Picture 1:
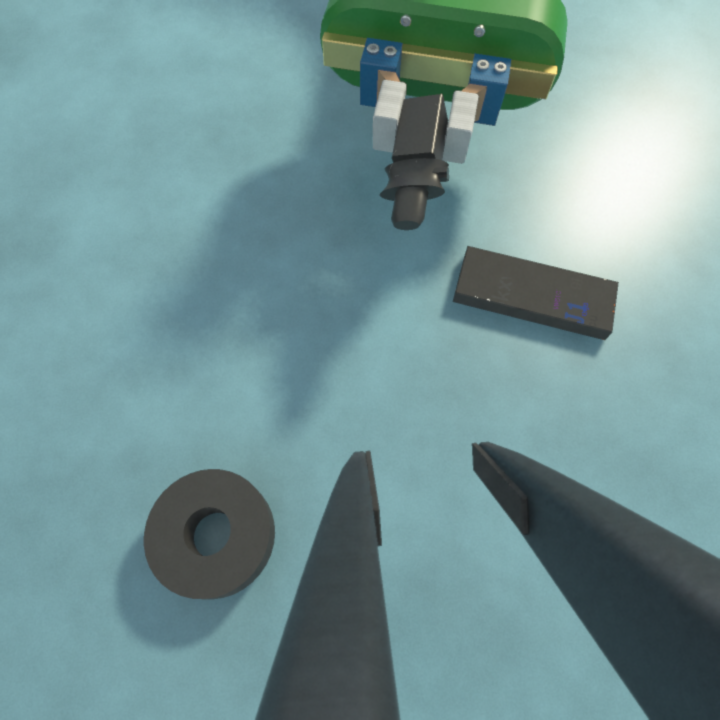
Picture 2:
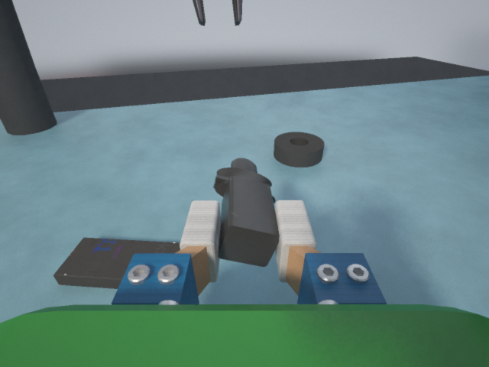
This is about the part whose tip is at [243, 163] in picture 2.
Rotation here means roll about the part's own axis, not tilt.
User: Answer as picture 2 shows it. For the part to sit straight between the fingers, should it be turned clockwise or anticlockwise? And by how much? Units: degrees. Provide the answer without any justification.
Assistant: Anticlockwise, 18°
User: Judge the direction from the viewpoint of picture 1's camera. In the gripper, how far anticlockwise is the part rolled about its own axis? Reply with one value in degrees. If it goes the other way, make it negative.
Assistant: 18
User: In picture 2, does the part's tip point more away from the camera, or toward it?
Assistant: Away
